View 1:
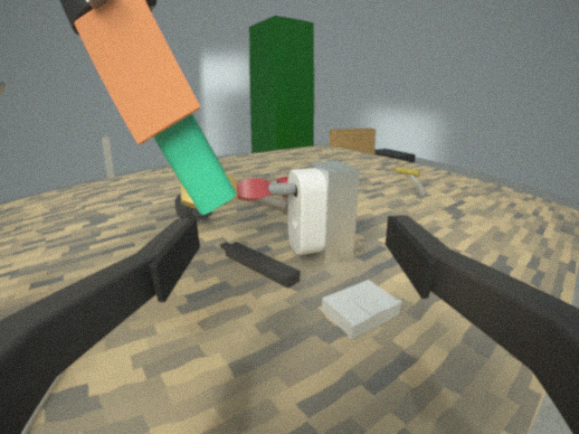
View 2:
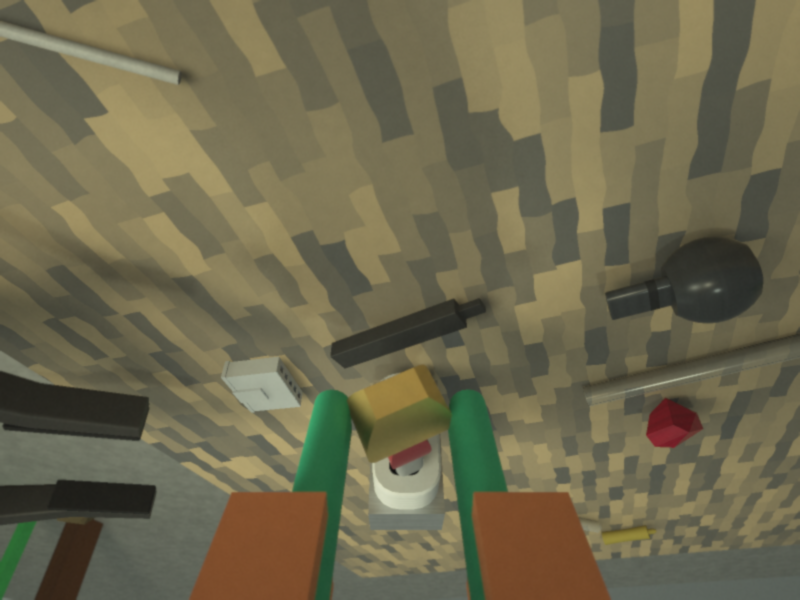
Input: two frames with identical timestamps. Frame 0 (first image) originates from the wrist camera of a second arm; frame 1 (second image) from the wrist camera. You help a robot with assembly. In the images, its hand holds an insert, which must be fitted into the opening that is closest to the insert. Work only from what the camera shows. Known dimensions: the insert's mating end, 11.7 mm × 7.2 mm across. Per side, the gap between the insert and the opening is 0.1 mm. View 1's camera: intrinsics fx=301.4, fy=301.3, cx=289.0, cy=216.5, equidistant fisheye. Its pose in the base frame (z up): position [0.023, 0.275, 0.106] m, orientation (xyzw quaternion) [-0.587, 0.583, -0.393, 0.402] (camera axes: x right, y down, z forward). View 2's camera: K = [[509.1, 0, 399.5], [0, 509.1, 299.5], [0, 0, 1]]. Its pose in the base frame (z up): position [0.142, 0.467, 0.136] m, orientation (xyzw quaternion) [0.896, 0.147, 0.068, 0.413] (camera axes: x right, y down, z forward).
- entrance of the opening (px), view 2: (404, 465)
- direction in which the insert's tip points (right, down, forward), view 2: [0.07, 0.57, 0.82]
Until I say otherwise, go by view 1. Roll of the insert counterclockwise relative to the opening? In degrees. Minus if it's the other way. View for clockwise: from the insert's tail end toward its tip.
23.3
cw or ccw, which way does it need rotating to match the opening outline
cw
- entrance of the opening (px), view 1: (294, 190)
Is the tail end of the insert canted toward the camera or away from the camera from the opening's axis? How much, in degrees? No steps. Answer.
toward, 5.8 degrees
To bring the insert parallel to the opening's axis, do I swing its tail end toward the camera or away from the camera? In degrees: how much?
away, 5.8 degrees
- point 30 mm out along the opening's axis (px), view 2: (405, 432)
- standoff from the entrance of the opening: 1 mm
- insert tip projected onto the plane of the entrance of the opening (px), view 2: (409, 466)
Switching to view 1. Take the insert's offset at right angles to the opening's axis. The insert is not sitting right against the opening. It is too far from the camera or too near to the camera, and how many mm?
Too far from the camera, by 2 mm.
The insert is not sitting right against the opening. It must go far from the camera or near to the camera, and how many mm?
Near to the camera, by 2 mm.
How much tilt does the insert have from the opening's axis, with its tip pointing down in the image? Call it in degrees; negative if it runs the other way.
4.1
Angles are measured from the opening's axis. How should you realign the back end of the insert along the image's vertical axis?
Tilt it down
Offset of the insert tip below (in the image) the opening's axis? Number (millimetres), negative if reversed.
-1
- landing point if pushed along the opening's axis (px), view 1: (293, 188)
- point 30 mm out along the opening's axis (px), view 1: (248, 194)
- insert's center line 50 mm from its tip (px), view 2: (400, 418)
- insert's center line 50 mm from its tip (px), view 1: (215, 191)
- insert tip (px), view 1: (292, 188)
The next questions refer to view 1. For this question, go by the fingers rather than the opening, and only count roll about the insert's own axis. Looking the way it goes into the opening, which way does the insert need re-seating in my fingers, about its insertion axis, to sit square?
Clockwise
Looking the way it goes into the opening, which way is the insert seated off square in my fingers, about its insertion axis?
Counterclockwise
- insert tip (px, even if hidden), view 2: (409, 465)
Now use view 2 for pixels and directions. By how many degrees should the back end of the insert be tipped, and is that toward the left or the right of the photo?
4.1°, toward the right.
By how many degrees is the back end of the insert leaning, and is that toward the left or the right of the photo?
4.1°, toward the left.
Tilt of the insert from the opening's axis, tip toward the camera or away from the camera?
away
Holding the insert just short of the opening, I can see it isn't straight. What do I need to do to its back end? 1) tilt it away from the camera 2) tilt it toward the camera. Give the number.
1
